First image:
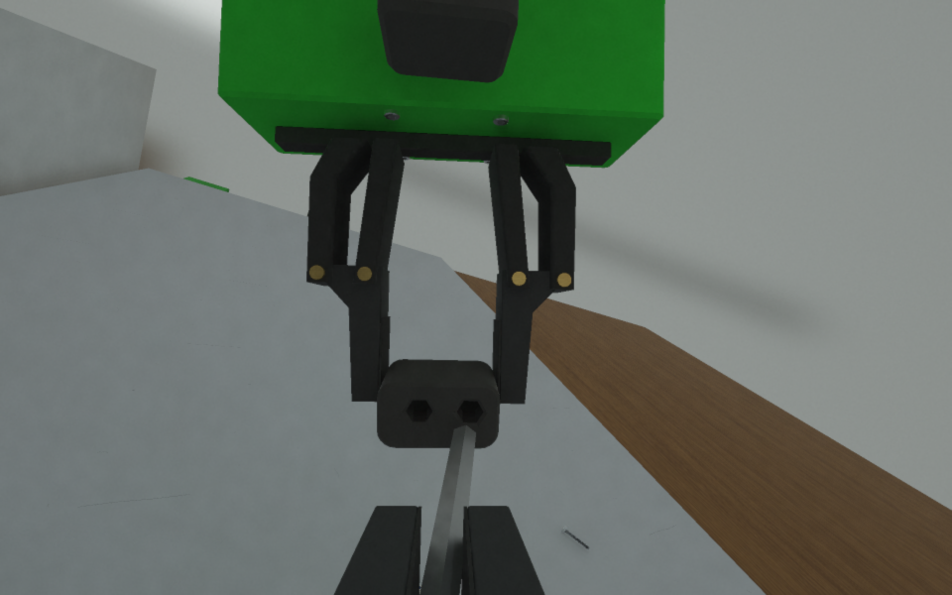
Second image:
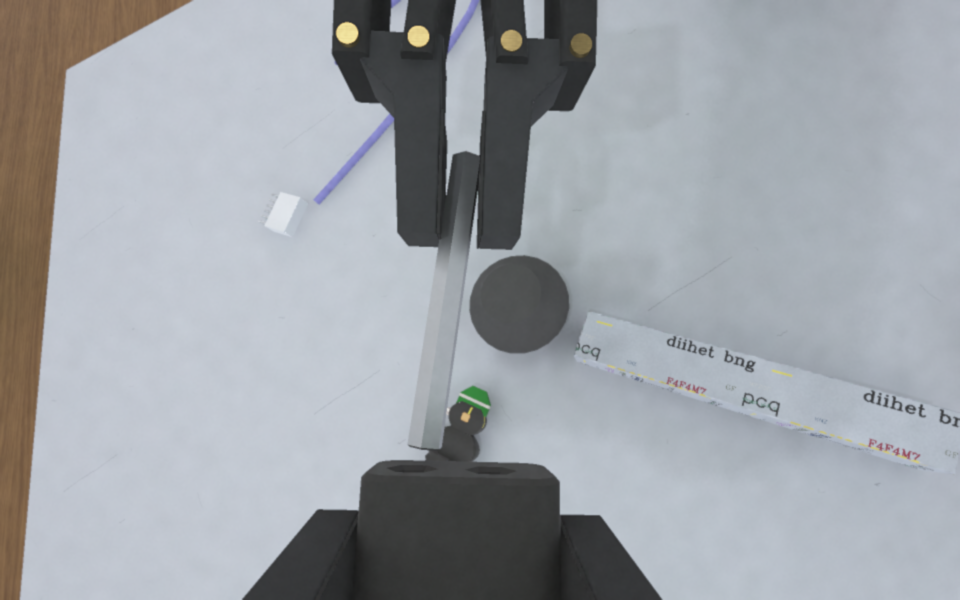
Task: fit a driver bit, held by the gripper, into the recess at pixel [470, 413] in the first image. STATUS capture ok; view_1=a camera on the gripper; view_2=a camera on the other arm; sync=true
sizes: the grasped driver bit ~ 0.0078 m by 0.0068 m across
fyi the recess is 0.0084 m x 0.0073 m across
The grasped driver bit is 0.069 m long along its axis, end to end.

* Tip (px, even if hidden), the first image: (464, 436)
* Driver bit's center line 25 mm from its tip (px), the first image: (456, 483)
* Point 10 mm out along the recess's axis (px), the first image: (471, 428)
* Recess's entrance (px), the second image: (412, 468)
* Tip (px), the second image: (424, 448)
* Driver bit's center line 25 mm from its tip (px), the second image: (441, 333)
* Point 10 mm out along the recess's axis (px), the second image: (415, 417)
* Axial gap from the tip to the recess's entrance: 3 mm
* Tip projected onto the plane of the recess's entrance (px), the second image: (423, 464)
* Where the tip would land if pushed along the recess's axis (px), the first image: (463, 430)

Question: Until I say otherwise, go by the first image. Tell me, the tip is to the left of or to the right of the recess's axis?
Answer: Left

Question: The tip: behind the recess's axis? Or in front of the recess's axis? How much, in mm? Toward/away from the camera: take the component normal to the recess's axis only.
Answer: Behind, 6 mm

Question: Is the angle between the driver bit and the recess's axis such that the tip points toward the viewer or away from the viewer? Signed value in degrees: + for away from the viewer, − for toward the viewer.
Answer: 1

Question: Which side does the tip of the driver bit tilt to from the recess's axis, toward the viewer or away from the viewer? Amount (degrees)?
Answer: Away, 1 degree

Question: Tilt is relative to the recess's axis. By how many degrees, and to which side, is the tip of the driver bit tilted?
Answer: 6° to the right

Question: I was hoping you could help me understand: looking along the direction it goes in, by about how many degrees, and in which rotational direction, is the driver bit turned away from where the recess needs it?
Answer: 23° counterclockwise

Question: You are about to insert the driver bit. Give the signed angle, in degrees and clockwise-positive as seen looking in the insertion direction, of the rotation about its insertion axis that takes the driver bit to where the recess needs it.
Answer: +23°

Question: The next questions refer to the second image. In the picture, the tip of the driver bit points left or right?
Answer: left

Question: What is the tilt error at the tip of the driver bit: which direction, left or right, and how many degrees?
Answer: Left, 6°

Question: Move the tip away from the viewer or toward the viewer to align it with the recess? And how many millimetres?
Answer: Toward, 6 mm

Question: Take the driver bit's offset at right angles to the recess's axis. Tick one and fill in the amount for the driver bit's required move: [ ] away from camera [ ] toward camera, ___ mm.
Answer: Toward camera, 6 mm
